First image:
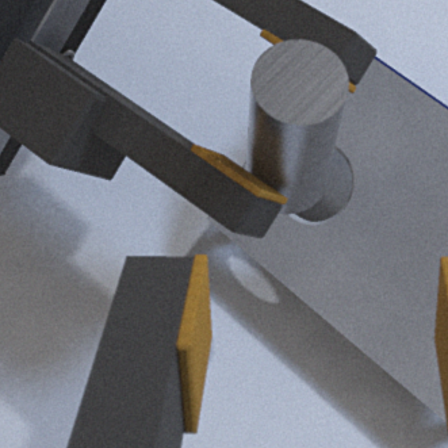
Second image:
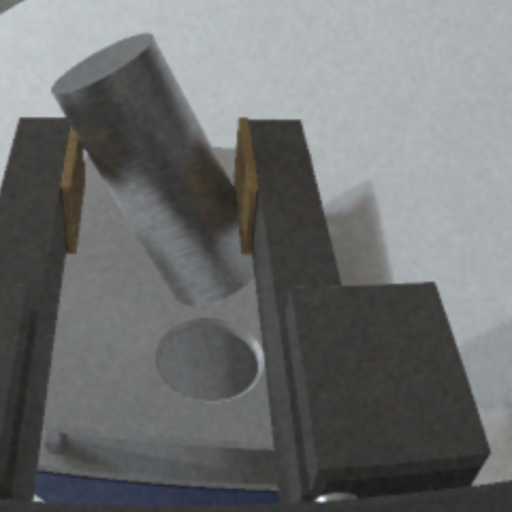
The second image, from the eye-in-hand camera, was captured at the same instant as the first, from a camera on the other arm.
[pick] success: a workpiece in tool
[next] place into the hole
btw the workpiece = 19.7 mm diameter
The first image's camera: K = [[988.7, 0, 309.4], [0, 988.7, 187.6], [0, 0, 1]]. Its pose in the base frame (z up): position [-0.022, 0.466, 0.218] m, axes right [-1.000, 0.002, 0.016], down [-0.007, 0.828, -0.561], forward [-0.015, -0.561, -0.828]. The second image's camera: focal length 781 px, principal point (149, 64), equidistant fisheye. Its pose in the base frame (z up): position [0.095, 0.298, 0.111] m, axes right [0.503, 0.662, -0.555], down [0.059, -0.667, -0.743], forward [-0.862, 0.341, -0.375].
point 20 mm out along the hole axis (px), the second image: (219, 293)
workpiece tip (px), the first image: (286, 176)
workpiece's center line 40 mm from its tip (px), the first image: (297, 95)
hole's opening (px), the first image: (314, 182)
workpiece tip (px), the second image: (219, 270)
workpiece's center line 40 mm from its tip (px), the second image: (117, 92)
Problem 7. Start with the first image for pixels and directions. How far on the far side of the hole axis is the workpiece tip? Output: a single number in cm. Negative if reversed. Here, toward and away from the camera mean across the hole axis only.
-0.26
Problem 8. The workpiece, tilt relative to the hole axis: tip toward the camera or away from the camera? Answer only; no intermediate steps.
away
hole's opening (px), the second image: (210, 358)
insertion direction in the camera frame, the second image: [-0.03, 0.86, 0.50]
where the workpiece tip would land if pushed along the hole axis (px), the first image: (322, 187)
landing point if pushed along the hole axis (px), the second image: (208, 348)
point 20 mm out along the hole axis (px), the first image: (283, 173)
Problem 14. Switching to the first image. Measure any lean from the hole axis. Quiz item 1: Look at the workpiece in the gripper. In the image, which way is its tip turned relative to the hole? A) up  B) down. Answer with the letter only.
B
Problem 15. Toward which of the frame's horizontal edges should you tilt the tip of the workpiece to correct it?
Toward the top edge
